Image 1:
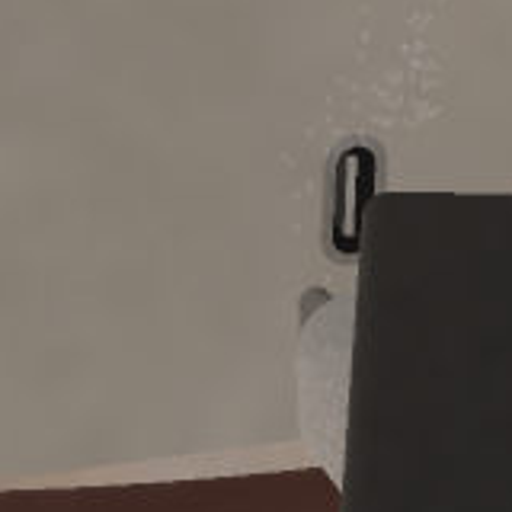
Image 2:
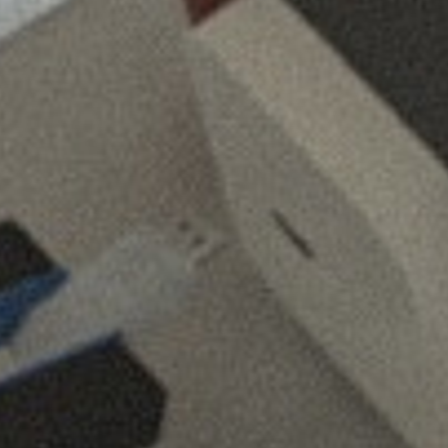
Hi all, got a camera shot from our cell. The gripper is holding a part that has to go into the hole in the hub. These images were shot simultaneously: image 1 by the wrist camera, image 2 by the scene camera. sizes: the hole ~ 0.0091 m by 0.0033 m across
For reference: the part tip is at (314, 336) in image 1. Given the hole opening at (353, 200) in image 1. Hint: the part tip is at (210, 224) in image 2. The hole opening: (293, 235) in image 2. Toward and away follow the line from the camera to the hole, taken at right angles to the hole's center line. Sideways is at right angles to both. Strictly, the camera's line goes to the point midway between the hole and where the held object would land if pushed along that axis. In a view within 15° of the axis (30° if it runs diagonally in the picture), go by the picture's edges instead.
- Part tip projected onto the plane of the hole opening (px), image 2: (263, 187)
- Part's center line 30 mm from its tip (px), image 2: (49, 352)
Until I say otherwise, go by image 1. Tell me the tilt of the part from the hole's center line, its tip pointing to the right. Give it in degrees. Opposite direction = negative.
-2.6
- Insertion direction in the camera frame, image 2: [0.77, -0.54, 0.34]
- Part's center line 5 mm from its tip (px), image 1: (338, 364)
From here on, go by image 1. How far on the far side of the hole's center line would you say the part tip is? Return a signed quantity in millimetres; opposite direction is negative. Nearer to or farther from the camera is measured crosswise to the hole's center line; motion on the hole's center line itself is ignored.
+1
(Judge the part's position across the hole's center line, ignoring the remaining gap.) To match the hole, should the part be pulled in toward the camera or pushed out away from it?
Pulled in
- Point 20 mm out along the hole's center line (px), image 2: (184, 314)
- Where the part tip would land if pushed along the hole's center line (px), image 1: (275, 280)
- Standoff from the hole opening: 10 mm
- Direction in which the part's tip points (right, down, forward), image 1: [-0.40, -0.48, 0.78]
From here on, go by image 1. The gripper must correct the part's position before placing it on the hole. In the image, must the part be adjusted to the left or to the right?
To the right
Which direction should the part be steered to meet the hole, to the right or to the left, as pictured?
It should be steered to the right.
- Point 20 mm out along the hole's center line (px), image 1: (450, 316)
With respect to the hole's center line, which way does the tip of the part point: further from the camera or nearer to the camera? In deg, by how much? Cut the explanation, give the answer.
Further, 1.7 deg
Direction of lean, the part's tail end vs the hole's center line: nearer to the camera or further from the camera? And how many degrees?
Nearer, 1.7 deg
